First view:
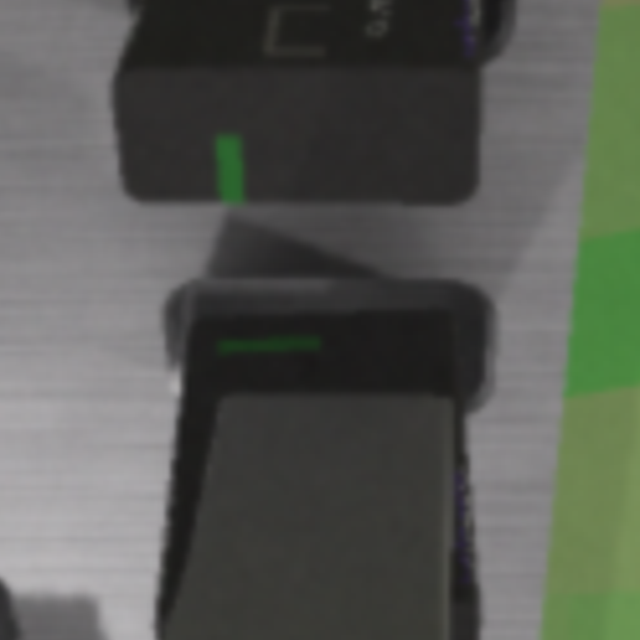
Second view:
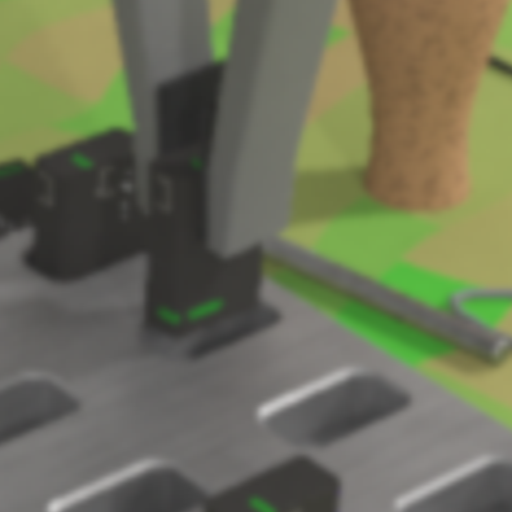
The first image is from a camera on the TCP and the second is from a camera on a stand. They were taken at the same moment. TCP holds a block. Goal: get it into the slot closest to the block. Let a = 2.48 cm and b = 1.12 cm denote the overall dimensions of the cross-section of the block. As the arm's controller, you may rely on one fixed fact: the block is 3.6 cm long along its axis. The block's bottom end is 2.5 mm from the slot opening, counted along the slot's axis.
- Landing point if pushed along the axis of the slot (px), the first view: [325, 342]

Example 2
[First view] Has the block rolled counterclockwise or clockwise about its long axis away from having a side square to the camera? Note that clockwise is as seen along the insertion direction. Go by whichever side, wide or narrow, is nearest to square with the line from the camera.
Counterclockwise
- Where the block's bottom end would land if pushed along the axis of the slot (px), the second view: [202, 322]
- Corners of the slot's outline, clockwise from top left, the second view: [128, 331], [235, 286], [285, 317], [177, 364]
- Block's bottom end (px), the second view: [202, 312]
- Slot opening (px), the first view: [330, 351]
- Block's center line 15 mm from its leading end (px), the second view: [205, 248]
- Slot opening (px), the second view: [207, 324]

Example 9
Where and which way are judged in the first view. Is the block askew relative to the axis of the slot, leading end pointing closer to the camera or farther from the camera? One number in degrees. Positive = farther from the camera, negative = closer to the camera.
2

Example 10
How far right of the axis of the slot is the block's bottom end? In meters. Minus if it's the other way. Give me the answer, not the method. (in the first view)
-0.0005
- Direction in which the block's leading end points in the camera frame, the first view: [-0.06, -0.74, 0.67]
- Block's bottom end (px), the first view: [324, 359]
